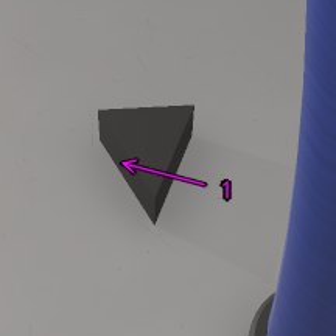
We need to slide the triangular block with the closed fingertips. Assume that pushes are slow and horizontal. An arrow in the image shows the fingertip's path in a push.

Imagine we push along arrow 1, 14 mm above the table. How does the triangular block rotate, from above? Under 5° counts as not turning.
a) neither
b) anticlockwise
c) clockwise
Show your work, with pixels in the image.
The push goes from (204, 184) to (123, 163).
In the image, it goes mostly left.
The center of mass is at (148, 151).
The push's line passes below the center of mass.
Pushing left, below the center of mass, turns it clockwise.
Answer: c
